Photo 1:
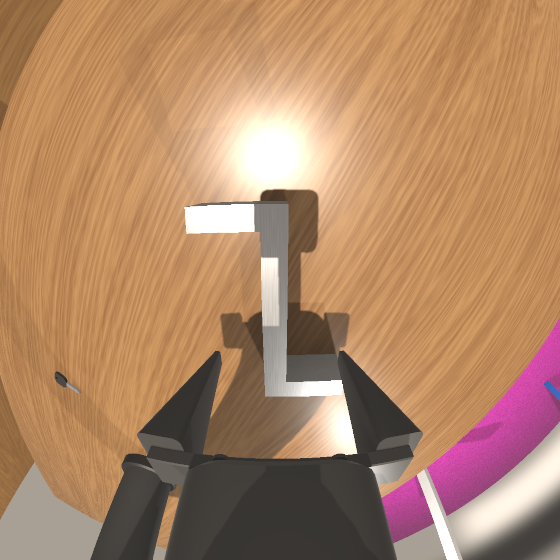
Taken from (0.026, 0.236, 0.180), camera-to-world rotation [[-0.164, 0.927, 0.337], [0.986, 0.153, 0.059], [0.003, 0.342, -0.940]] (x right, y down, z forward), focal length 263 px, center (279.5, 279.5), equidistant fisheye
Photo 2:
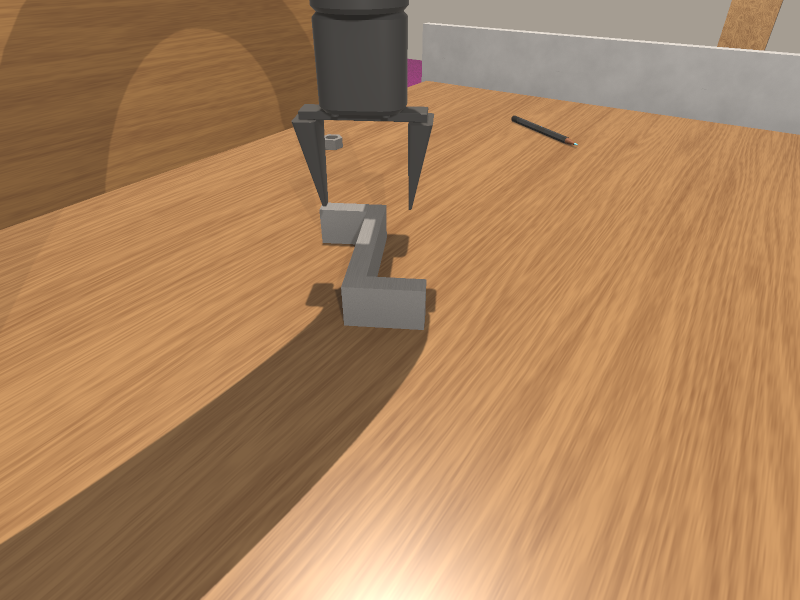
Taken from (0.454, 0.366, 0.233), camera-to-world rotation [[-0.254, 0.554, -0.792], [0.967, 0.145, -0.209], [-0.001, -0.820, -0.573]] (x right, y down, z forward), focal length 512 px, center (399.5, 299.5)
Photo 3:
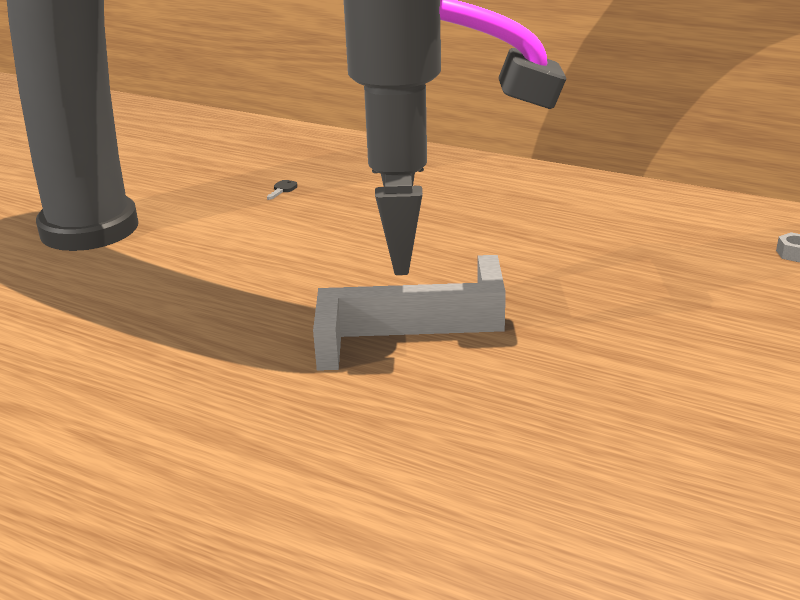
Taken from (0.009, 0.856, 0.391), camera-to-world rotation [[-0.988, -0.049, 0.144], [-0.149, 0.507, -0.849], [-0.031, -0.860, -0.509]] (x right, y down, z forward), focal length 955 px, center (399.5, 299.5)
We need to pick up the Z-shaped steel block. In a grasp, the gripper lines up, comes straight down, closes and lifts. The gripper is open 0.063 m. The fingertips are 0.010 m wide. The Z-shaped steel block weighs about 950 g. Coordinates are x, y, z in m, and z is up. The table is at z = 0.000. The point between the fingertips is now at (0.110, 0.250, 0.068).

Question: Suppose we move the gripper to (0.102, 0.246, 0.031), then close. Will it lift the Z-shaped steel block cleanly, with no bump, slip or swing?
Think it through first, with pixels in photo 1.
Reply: Open fingertips: (226, 312) and (323, 312)
Their height above the table: 0.031 m
Way in: clear.
The fingers overlap it by 0.003 m from their tips.
Width at the pads: 0.015 m
Once gripped, the pads press on it head-on.
Weight: about 950 g
Center of mass: (275, 306), 0.002 m horizontally from the middle of where it's gripped
The pads can hold that.
Answer: Yes.

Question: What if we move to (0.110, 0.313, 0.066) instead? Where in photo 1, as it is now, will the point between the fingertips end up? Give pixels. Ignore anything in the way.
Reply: (386, 366)

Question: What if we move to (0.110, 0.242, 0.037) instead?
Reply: (266, 327)

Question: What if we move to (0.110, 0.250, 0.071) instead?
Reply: (279, 362)

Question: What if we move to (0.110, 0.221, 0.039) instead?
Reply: (233, 324)

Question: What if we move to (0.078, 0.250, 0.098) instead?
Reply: (293, 340)

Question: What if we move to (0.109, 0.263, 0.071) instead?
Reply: (304, 364)

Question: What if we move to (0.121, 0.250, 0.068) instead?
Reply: (276, 373)

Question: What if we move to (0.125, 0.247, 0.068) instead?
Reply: (269, 378)
